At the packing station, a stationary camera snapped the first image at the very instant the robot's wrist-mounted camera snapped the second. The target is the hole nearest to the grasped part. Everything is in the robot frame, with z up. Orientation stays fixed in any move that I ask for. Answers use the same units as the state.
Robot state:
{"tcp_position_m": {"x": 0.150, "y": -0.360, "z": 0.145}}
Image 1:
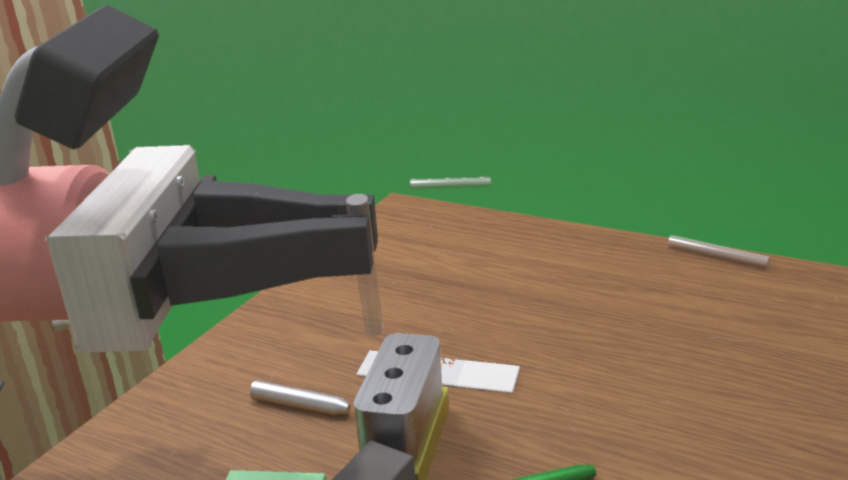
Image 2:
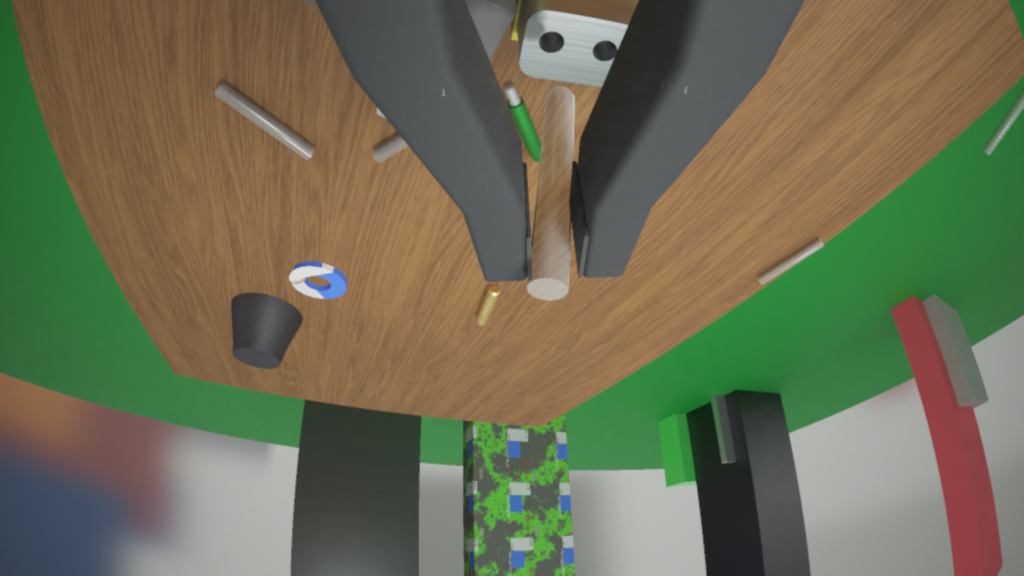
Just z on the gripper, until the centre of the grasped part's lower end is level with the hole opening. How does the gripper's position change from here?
{"x": 0.000, "y": 0.000, "z": -0.037}
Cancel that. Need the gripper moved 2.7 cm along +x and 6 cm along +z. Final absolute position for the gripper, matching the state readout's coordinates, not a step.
{"x": 0.177, "y": -0.360, "z": 0.205}
